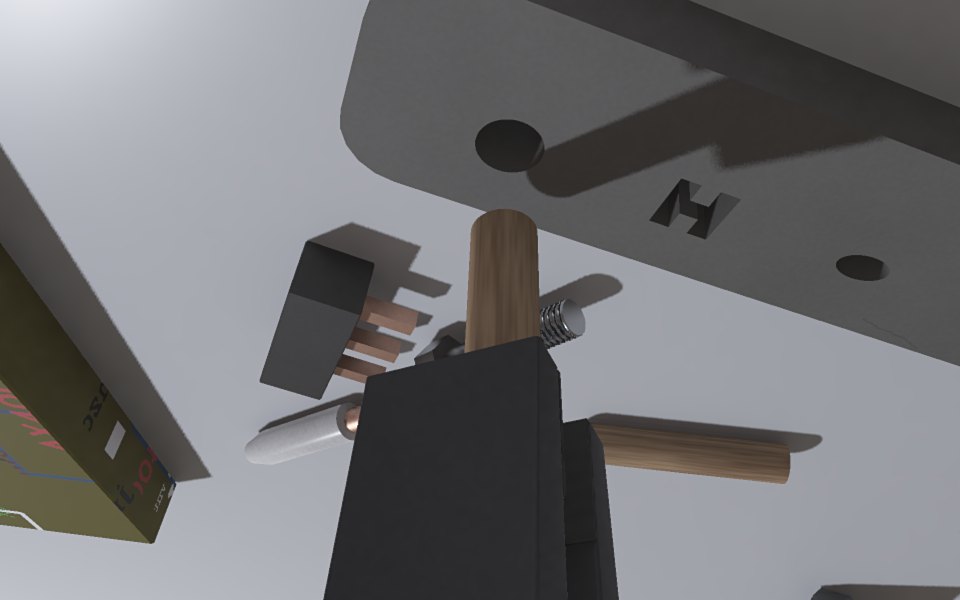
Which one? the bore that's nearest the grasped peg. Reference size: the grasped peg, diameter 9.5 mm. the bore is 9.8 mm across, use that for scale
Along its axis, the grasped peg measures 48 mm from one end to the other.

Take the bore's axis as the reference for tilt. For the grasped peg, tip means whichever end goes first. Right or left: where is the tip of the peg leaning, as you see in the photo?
left

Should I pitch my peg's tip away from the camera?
No.

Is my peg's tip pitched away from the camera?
Yes.

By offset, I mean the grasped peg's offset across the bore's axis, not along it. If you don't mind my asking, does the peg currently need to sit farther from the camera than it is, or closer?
closer

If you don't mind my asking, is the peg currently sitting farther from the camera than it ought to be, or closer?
farther

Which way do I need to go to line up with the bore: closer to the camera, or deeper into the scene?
Closer to the camera.

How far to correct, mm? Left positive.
1 mm

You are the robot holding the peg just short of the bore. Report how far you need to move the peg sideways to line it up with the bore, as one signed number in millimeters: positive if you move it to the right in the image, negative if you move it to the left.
-1 mm

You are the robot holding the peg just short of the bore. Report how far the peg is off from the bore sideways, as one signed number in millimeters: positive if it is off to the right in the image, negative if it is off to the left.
+1 mm
